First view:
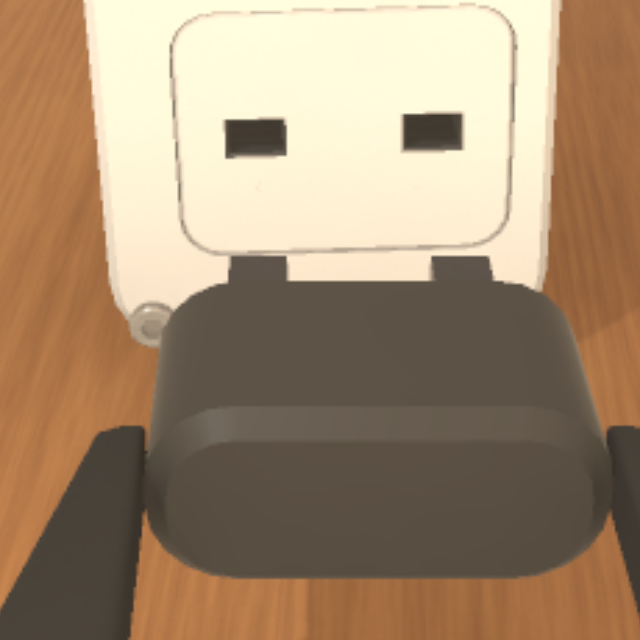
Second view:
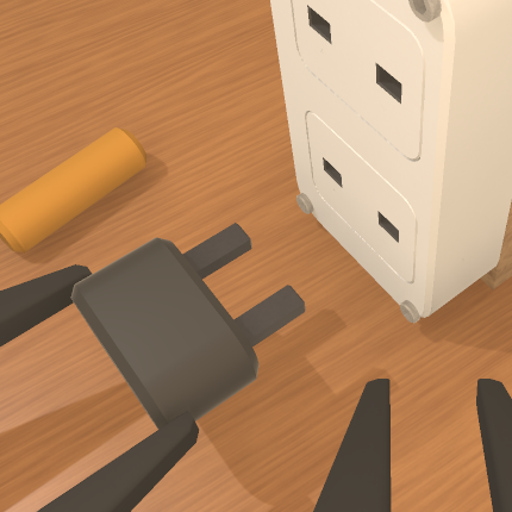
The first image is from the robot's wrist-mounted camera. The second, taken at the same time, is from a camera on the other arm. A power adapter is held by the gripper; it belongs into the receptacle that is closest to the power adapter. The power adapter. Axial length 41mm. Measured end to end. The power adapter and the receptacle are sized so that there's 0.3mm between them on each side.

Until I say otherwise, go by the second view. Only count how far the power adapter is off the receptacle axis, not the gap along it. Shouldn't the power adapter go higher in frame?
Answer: Yes
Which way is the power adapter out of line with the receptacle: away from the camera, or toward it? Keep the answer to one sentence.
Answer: It is out of line away from the camera.
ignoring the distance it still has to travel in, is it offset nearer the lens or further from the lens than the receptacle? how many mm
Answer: further from the lens, 2.4 mm
